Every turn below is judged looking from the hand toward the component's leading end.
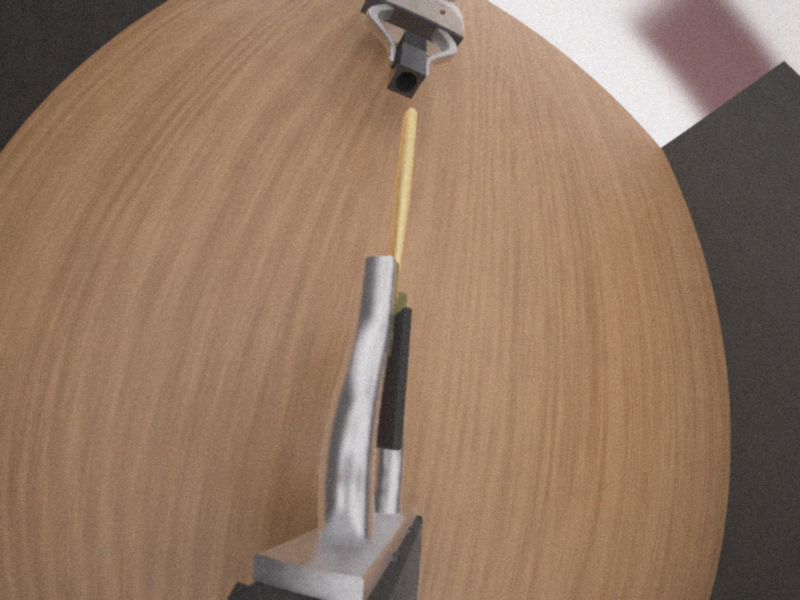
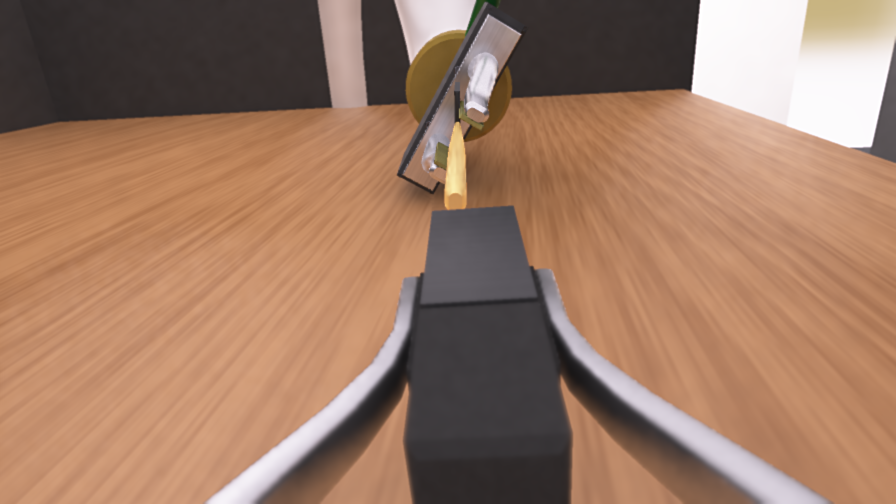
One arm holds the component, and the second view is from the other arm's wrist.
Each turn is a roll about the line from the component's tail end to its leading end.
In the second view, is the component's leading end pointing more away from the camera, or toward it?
Toward
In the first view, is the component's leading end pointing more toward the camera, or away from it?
Away
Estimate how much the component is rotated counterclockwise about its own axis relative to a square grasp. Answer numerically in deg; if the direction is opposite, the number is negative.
-30
